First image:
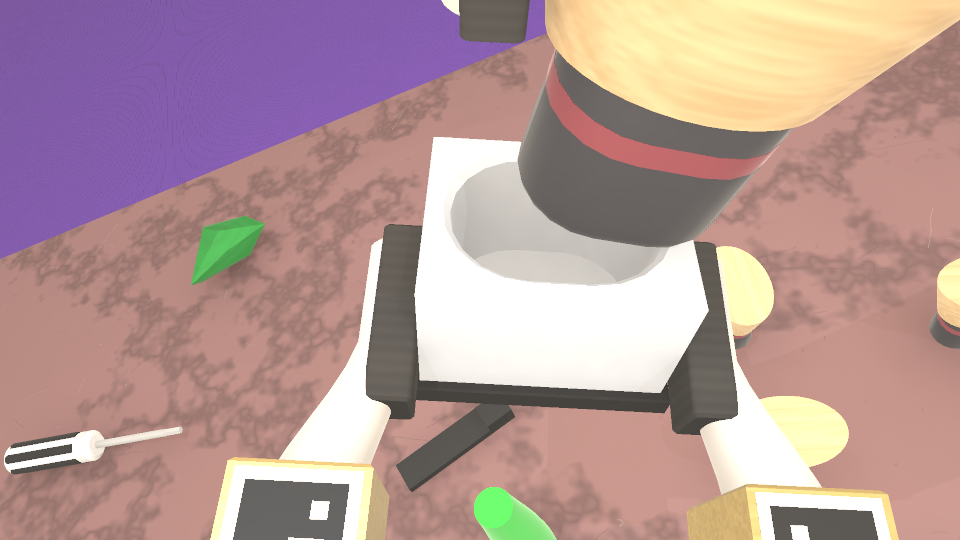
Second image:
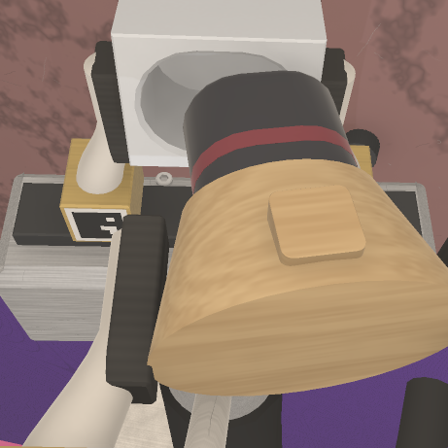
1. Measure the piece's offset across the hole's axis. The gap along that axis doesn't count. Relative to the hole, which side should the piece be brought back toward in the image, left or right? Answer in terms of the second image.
Left
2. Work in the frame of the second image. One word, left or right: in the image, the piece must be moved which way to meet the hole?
left
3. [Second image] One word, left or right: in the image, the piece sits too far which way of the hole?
right
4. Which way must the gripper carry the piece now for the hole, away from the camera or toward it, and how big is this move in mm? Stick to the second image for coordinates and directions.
Away from the camera, 1.9 mm.
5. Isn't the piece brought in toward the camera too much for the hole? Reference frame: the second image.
Yes
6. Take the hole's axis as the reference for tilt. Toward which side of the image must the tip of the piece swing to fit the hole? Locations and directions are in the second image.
Right
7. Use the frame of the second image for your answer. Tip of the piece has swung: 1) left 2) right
1
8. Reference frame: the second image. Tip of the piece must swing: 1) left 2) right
2
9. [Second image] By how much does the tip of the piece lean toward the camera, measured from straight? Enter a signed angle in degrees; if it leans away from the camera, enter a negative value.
4.9°
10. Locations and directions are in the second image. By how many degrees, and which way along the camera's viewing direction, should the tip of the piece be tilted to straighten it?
4.9° away from the camera
